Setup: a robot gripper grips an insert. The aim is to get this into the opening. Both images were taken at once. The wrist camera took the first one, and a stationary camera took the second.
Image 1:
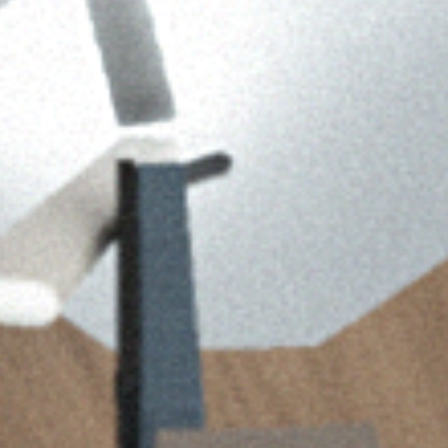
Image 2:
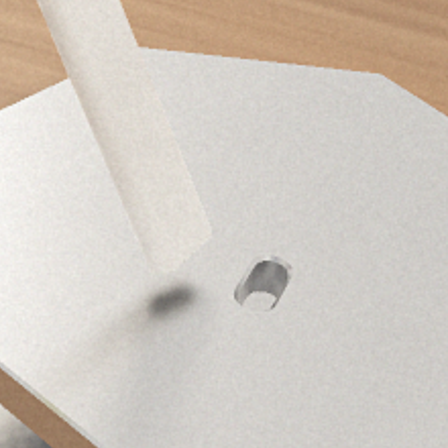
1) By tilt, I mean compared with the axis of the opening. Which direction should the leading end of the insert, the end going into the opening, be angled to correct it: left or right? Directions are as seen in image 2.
left

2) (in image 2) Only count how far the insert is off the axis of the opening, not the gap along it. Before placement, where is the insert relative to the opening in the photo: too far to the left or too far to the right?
It's too far to the left.

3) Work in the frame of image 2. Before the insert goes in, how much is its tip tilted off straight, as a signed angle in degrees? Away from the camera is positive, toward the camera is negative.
-5°

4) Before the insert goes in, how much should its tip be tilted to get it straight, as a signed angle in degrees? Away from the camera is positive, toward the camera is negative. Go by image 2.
+5°

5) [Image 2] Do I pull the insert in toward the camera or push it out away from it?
Push it out away from the camera, 2.3 mm.

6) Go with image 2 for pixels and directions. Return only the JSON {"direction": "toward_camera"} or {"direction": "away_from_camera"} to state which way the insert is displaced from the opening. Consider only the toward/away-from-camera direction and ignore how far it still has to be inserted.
{"direction": "toward_camera"}

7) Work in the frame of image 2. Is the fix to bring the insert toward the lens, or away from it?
Away from the lens, 2.3 mm.

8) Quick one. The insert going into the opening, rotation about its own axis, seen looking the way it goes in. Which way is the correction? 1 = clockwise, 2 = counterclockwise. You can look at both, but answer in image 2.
2

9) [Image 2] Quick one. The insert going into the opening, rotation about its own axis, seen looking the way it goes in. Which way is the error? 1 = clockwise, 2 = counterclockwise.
1

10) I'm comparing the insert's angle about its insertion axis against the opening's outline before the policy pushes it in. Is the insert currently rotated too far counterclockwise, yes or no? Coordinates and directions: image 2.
No.
